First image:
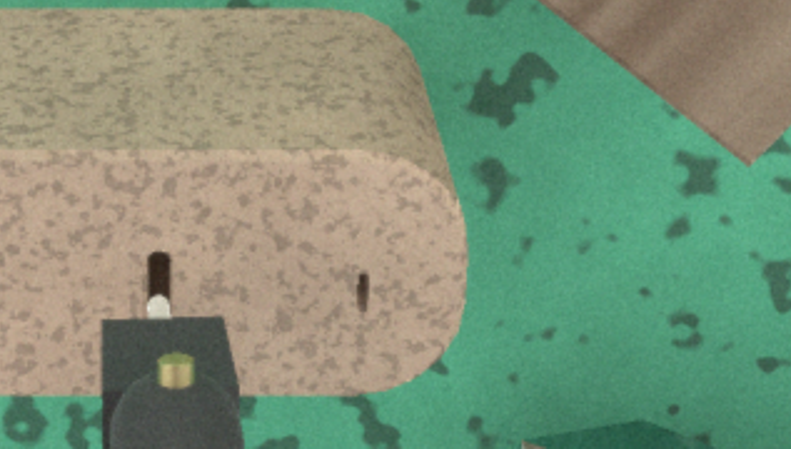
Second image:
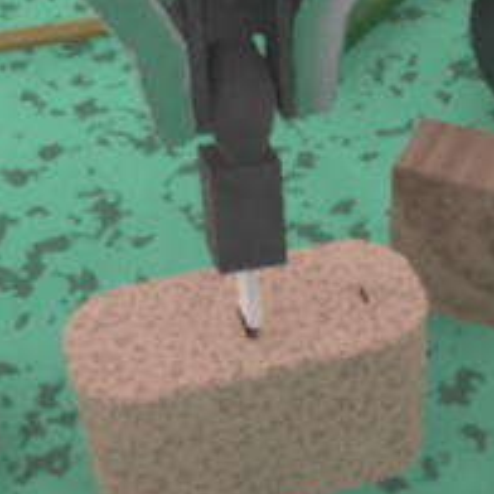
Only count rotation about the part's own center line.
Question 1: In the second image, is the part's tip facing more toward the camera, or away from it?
Away
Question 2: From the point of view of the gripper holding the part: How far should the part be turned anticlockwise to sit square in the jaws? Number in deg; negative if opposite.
0
